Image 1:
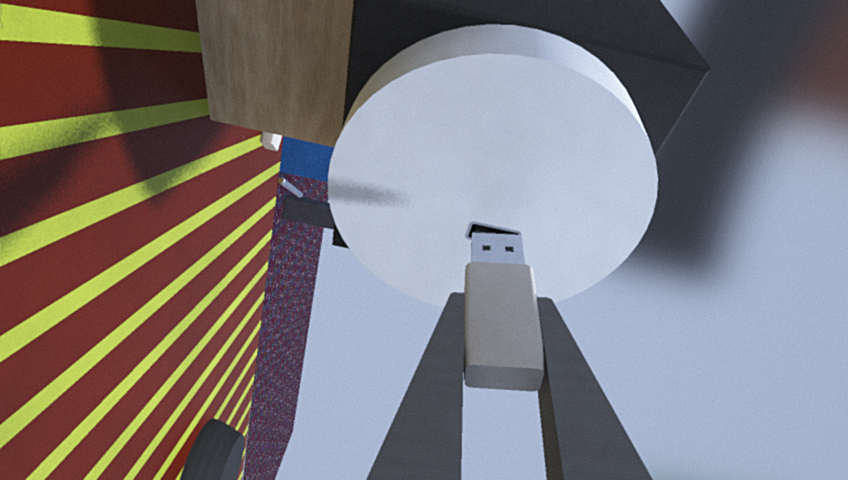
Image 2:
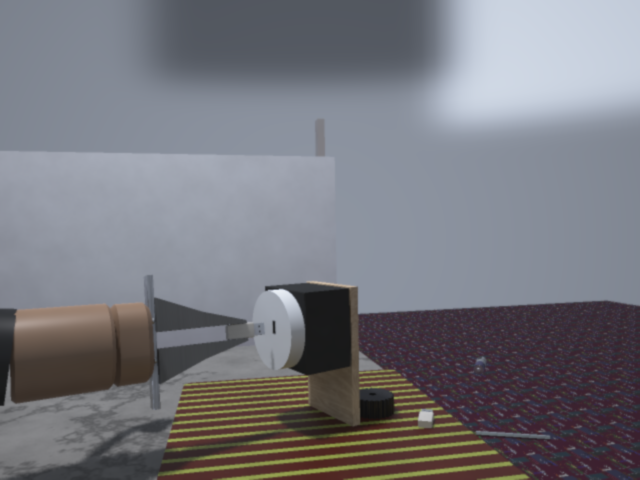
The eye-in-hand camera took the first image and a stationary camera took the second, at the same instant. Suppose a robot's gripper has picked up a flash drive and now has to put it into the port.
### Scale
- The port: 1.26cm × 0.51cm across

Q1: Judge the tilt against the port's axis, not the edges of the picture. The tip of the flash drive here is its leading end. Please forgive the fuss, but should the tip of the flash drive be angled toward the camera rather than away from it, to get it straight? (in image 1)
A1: Yes

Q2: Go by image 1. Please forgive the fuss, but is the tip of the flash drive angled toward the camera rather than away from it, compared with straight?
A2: No

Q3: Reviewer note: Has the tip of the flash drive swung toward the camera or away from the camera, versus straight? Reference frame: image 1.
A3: The tip has swung 3.5° away from the camera.

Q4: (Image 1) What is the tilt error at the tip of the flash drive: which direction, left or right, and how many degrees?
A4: Left, 1.6°

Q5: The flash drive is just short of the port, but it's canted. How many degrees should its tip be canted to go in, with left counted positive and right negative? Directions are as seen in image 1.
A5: -1.6°

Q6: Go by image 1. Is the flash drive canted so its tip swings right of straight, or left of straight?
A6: Left

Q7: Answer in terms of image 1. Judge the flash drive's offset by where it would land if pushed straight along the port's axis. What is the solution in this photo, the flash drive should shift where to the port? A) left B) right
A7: A

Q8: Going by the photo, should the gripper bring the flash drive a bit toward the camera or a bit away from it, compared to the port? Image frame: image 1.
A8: A bit away from the camera, 6.1 mm.

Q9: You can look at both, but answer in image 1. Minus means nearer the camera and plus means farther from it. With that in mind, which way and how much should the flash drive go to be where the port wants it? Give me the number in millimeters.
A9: +6.1 mm

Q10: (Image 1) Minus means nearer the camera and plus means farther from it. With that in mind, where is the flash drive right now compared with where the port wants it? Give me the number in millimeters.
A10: -6.1 mm

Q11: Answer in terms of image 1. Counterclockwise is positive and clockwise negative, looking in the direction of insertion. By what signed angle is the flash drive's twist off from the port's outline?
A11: +11.3°

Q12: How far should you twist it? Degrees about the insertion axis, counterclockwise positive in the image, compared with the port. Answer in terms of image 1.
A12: -11.3

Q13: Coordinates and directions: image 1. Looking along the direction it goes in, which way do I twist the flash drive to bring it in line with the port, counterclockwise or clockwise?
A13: Twist it 11.3° clockwise.
